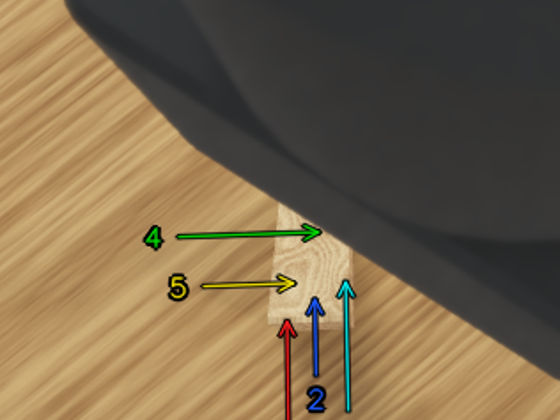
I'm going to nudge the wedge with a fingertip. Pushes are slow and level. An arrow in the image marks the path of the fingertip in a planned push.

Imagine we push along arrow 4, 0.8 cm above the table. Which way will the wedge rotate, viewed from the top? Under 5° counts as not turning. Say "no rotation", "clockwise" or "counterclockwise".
clockwise

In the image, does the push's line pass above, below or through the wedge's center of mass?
Above it

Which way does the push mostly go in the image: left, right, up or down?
right

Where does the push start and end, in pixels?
From (178, 236) to (318, 232)
